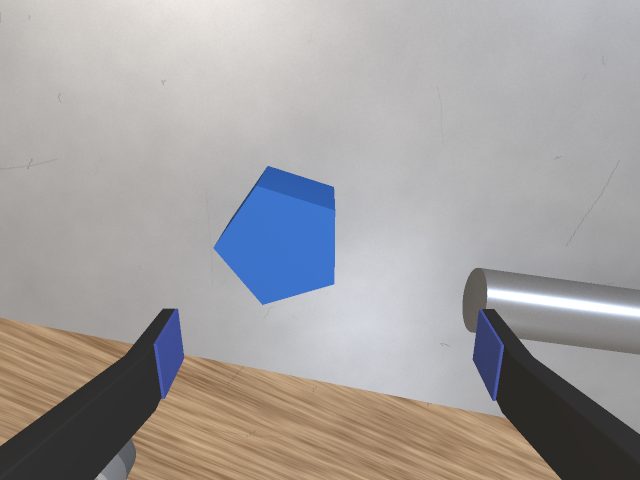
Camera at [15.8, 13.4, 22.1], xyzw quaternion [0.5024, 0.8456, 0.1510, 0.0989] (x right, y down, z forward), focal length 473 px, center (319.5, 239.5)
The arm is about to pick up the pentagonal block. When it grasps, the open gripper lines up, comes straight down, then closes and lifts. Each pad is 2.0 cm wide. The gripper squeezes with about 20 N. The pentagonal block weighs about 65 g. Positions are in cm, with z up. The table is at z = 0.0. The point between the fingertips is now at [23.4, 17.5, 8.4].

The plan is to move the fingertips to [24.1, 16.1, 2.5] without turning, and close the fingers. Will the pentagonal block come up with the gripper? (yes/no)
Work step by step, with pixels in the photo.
Open fingertips: [183, 263] and [402, 264]
Their height above the table: 2.5 cm
Way in: clear.
The fingers overlap it by 1.3 cm from their tips.
Width at the pads: 4.7 cm
Once gripped, the pads press on it about 20° from head-on.
Weight: about 65 g
Center of mass: [284, 232], 1.3 cm horizontally from the middle of where it's gripped
The pads can hold that.
Answer: yes

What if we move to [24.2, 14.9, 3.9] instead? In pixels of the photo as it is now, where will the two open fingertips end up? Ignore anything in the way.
[147, 265] and [381, 266]

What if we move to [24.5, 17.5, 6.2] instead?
[186, 325] and [442, 326]
